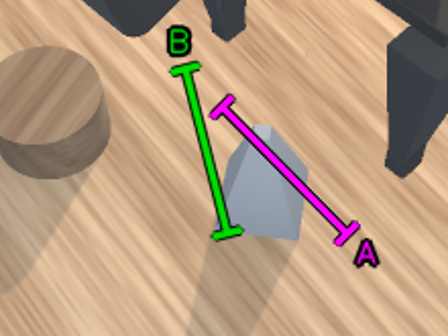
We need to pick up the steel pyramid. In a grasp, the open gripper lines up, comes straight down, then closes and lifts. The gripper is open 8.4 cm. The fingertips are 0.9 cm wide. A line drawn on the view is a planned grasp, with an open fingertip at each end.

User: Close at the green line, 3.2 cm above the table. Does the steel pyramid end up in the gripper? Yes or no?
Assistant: No
